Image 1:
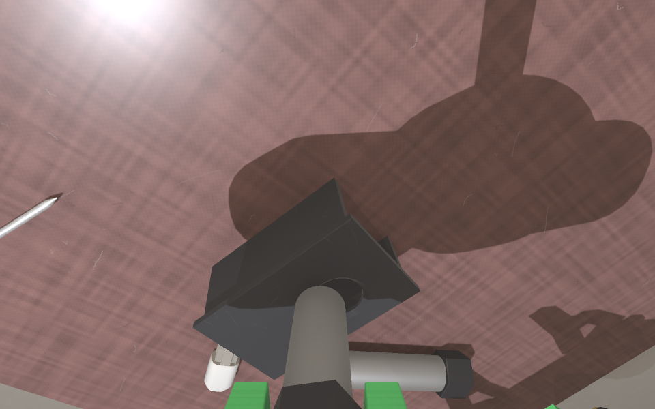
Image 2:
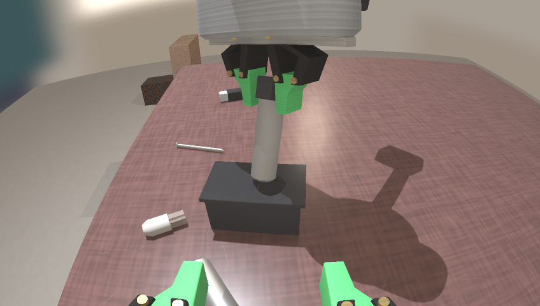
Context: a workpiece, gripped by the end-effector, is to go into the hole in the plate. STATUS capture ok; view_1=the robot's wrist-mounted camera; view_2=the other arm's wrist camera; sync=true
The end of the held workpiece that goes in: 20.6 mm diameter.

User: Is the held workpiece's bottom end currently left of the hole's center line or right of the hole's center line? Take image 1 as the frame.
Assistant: Left
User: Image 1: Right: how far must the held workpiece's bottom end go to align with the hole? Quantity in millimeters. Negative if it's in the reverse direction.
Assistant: 8.4
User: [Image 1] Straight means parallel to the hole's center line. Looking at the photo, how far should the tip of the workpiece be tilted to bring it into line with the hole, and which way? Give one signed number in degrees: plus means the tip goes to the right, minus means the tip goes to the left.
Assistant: -4°
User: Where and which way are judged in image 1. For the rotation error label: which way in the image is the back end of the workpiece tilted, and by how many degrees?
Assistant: Left, 4°
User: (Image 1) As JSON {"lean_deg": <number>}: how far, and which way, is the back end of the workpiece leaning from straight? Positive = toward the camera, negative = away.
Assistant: {"lean_deg": 19}
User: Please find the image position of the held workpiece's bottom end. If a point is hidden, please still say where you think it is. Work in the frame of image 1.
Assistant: (320, 306)
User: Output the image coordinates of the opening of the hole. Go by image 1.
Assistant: (339, 299)
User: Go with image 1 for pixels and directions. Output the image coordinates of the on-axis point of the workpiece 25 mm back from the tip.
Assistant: (319, 339)
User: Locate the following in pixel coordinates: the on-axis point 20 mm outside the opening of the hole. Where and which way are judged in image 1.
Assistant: (346, 337)
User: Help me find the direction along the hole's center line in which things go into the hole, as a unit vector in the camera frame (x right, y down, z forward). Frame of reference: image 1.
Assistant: [-0.12, -0.54, 0.84]
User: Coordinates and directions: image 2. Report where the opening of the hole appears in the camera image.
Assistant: (270, 185)
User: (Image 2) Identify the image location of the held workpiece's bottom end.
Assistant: (263, 178)
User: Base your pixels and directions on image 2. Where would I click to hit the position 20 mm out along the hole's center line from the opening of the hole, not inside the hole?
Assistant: (269, 165)
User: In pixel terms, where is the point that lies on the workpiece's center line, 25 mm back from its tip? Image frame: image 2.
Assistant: (266, 148)
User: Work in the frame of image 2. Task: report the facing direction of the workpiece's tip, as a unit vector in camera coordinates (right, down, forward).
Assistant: [-0.11, 0.96, 0.27]
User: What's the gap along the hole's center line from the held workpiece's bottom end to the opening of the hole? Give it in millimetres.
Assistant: 3.0 mm
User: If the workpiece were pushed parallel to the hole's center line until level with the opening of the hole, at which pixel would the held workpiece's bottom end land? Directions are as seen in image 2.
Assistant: (263, 180)
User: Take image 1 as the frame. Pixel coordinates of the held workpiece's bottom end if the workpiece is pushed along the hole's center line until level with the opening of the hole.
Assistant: (319, 301)
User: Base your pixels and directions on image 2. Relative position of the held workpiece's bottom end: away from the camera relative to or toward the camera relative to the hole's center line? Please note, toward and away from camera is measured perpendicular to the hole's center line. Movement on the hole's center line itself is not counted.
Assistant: Away
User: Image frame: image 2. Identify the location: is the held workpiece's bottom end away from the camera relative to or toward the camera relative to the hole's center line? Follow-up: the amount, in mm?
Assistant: 6.2 mm away
